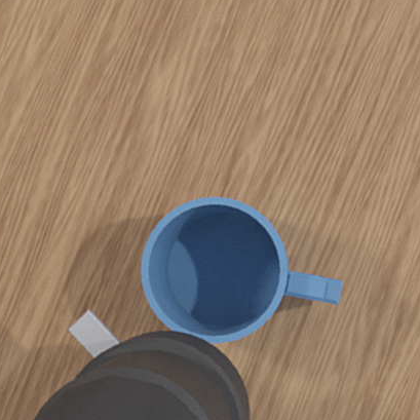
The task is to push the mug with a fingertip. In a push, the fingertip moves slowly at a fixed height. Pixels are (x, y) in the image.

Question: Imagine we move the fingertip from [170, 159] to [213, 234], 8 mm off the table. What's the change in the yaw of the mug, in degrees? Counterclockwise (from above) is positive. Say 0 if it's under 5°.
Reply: 0

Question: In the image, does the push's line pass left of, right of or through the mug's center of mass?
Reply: Through it

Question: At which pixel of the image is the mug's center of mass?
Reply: [232, 271]

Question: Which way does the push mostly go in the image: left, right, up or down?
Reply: down
